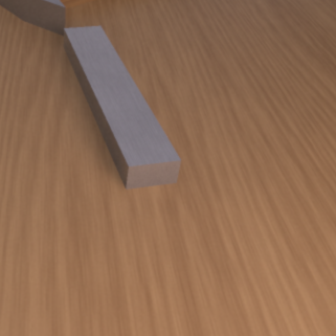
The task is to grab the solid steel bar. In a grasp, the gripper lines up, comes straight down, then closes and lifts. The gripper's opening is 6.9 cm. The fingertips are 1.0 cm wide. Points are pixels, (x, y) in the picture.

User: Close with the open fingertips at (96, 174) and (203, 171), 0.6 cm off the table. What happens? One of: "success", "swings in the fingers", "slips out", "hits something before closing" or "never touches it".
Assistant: swings in the fingers
